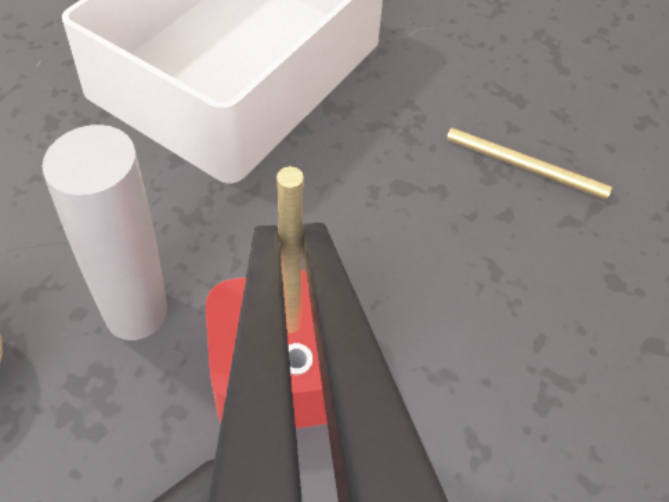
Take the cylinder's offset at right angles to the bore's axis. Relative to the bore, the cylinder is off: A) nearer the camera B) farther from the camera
B

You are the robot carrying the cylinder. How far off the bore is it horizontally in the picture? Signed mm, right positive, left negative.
-1.5 mm
